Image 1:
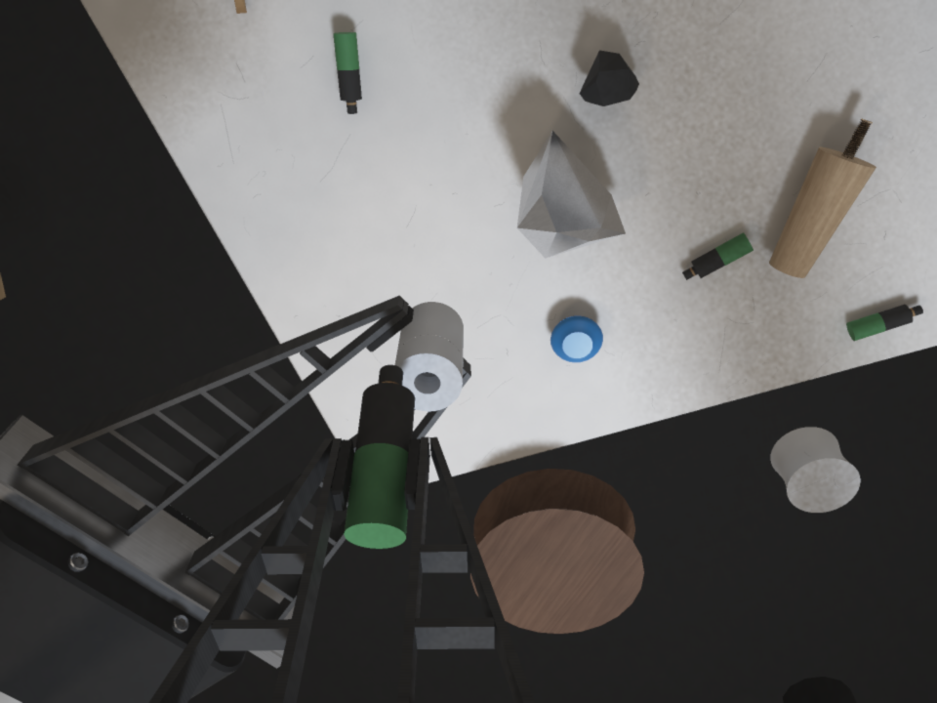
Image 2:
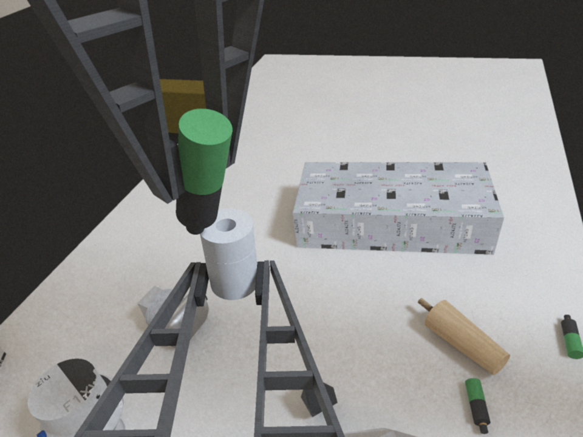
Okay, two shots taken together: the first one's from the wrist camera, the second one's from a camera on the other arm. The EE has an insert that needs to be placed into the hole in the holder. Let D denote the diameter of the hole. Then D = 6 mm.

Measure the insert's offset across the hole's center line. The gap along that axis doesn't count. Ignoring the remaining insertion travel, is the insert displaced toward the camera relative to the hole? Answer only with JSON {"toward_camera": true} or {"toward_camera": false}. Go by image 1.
{"toward_camera": true}
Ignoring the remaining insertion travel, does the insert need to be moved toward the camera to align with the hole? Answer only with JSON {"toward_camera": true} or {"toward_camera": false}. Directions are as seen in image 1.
{"toward_camera": false}
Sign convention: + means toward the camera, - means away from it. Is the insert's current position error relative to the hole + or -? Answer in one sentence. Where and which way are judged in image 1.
The error is +.
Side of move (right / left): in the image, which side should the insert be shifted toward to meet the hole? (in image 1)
Right
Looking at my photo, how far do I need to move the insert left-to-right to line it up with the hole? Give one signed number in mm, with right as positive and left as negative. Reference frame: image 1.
+8 mm
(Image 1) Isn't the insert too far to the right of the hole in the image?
No
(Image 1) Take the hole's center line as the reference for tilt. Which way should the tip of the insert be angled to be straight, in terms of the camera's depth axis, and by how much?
Away from the camera, 19°
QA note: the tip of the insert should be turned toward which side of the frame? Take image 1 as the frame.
Right
